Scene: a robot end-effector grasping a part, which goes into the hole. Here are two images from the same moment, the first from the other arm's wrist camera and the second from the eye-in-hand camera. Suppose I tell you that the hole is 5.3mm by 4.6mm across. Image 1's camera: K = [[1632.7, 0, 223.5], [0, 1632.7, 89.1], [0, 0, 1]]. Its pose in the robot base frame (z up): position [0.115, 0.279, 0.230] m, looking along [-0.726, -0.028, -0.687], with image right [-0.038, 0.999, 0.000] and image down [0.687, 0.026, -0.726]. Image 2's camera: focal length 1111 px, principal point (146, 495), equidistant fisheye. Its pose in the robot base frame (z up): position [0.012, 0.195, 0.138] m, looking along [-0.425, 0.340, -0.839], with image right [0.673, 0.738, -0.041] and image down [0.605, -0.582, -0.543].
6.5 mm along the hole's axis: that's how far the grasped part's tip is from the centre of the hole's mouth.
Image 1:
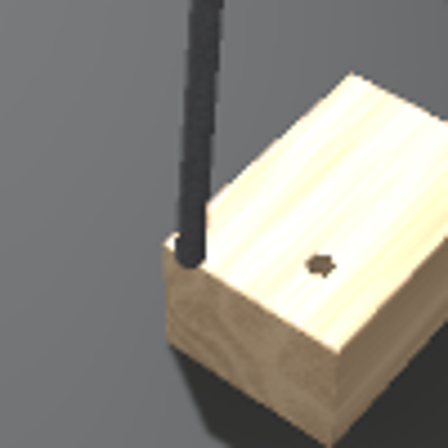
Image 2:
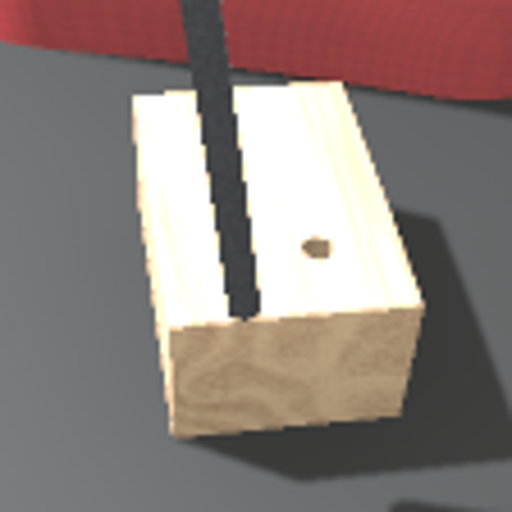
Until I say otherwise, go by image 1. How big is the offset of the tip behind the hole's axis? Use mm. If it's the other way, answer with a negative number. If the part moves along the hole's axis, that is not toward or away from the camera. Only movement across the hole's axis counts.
-5.4
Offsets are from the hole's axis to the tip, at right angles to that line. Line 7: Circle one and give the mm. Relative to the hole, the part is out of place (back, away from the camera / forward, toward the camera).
Forward, toward the camera, 5.4 mm
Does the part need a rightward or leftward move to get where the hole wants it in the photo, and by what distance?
Rightward, 21.1 mm
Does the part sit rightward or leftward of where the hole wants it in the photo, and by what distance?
Leftward, 21.1 mm
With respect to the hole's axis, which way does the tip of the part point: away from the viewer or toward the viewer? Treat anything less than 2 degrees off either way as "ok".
Toward
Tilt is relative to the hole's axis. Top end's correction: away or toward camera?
toward
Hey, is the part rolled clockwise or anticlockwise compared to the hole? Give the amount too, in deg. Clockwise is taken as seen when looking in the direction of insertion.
Unclear from this view: probably between 22 degrees clockwise and 12 degrees anticlockwise. I'd look again from closer, or from another side.
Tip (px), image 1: (189, 261)
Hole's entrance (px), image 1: (320, 265)
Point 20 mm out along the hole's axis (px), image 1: (325, 181)
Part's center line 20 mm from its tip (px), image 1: (196, 154)
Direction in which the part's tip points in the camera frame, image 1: [-0.06, 0.87, 0.49]
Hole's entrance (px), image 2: (318, 248)
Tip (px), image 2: (245, 311)
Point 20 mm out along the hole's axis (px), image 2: (328, 142)
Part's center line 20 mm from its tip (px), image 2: (226, 177)
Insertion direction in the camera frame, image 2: [0.04, 0.54, 0.84]
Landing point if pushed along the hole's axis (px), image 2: (243, 344)
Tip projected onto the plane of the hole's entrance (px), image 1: (190, 287)
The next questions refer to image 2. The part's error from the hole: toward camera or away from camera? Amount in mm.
Toward camera, 19.7 mm.
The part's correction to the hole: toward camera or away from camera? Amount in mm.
Away from camera, 19.7 mm.
